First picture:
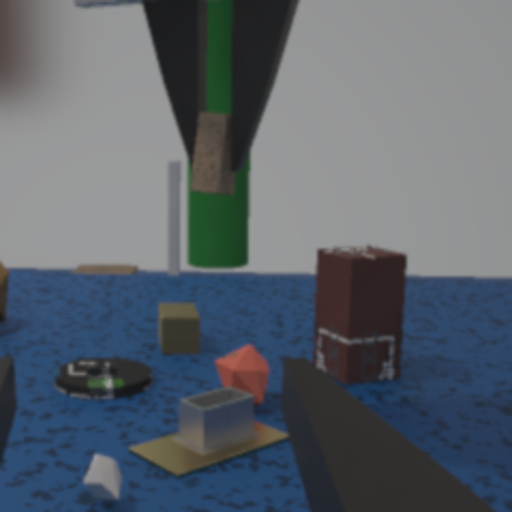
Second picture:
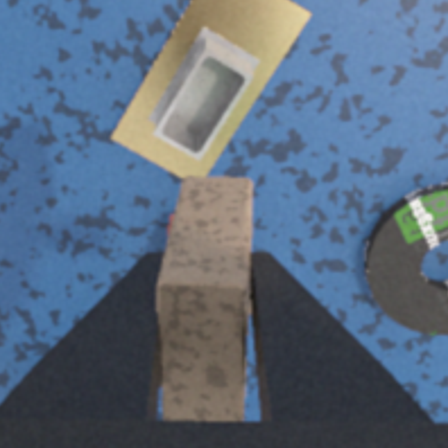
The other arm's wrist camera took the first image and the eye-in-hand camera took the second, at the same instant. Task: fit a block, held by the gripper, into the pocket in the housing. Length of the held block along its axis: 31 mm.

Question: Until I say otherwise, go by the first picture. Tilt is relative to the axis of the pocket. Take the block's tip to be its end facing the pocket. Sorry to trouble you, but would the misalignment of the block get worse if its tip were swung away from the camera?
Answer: No
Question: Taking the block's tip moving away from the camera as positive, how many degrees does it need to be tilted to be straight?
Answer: 5°
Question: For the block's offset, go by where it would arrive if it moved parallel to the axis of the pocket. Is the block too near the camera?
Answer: No
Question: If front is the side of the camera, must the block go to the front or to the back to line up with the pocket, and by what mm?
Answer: To the front, 1.0 mm.
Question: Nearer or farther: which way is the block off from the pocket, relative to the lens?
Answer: Farther
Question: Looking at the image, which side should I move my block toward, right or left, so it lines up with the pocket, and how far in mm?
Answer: Right, 2.9 mm
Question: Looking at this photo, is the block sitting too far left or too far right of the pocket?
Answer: It's sitting too far left.
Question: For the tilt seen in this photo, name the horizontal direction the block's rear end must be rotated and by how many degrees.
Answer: Left, 6°
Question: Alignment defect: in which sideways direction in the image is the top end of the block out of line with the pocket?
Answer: Right
